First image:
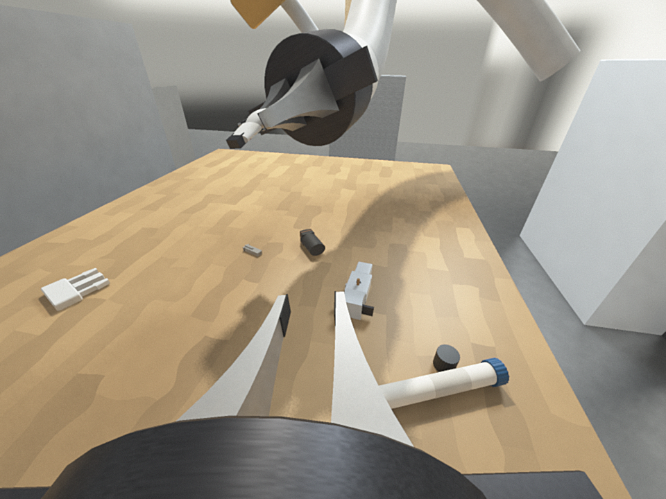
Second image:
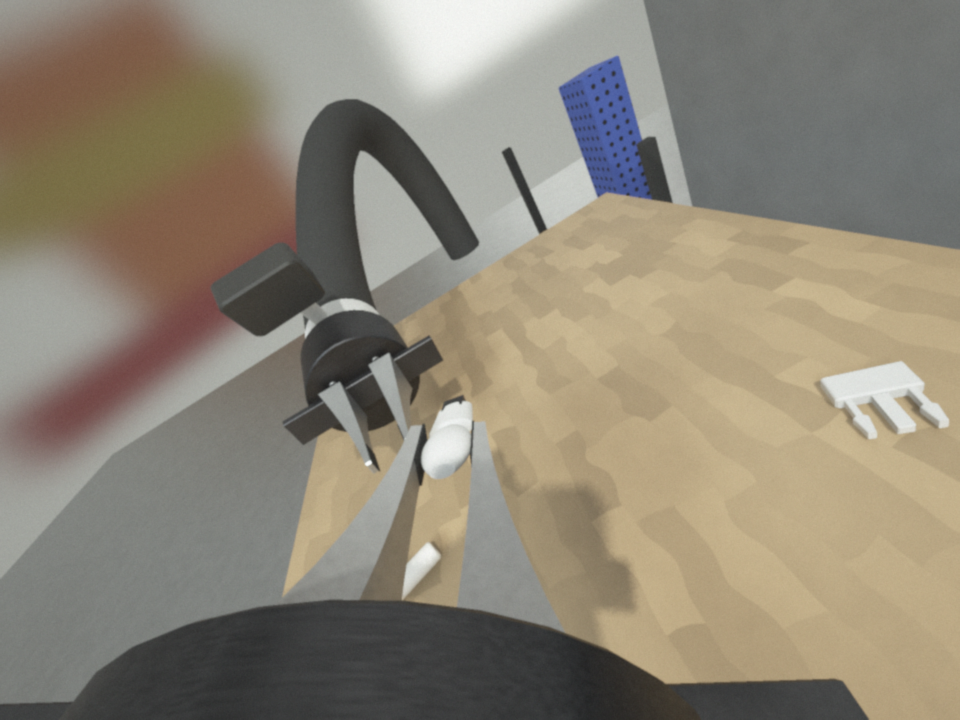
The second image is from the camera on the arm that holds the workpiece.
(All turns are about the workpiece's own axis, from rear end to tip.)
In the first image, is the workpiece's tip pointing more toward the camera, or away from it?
Toward
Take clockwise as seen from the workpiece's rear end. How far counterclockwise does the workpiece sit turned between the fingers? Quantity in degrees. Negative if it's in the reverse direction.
+18
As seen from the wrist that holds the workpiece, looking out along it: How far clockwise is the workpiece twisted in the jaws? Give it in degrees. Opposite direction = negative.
-18
